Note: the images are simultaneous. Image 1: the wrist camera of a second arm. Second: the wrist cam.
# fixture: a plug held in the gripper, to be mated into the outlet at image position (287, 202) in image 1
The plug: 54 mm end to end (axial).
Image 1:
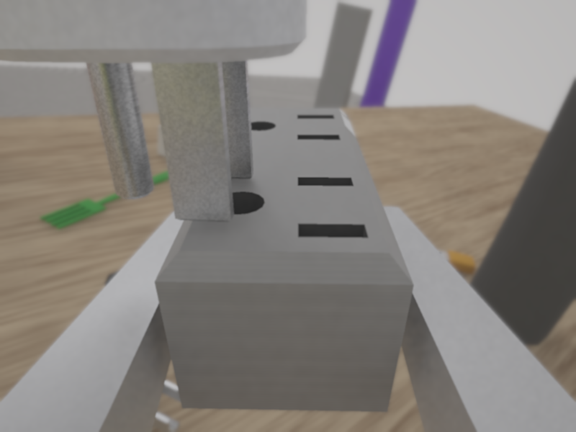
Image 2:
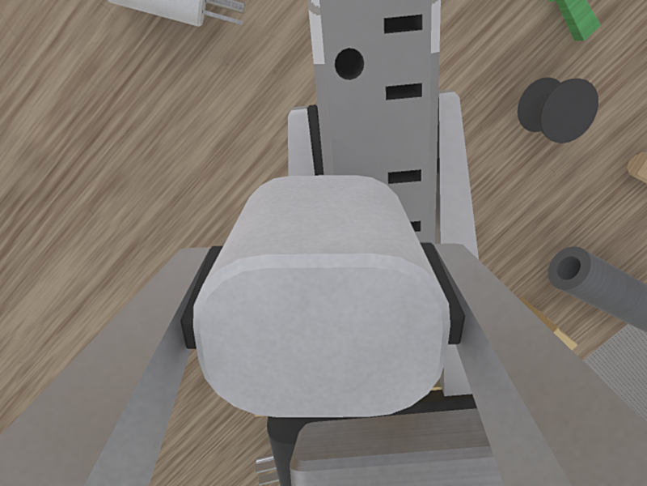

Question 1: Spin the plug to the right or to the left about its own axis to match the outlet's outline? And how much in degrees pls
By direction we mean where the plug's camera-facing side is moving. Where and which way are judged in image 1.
4 deg right

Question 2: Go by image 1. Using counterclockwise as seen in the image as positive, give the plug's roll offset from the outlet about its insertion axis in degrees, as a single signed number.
-4

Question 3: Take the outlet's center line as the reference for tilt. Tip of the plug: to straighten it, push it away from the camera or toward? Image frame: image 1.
Away

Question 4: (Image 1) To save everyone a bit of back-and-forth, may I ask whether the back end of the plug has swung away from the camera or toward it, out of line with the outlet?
Away

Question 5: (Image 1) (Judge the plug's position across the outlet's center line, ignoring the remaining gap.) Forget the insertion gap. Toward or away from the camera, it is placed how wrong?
Too far away from the camera

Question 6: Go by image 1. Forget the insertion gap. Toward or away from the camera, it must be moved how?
Toward the camera

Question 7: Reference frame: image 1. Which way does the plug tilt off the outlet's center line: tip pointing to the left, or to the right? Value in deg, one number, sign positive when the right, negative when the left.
0

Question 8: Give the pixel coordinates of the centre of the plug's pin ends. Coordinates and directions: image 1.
[179, 194]

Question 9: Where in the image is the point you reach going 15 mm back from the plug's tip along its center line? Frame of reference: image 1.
[161, 70]

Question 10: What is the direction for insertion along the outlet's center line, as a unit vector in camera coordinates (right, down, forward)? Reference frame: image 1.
[0.00, 0.86, 0.50]

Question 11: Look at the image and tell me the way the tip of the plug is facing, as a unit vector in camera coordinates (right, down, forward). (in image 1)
[0.01, 0.89, 0.46]

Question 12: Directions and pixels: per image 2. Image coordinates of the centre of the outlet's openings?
[382, 204]

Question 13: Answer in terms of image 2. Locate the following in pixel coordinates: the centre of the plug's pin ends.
[324, 206]

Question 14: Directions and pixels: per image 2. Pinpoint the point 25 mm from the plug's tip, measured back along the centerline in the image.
[323, 251]

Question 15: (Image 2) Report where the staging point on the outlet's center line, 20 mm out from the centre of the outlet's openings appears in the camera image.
[395, 242]

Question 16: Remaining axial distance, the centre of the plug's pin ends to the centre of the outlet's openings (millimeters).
0 mm

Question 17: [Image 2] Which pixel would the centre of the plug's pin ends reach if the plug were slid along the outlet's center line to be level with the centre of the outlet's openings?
[324, 205]

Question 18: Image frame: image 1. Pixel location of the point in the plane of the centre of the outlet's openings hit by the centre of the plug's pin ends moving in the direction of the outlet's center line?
[180, 198]

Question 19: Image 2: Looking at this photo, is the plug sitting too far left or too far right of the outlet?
It's sitting too far left.

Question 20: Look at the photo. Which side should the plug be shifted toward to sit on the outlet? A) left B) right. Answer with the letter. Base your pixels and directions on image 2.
B
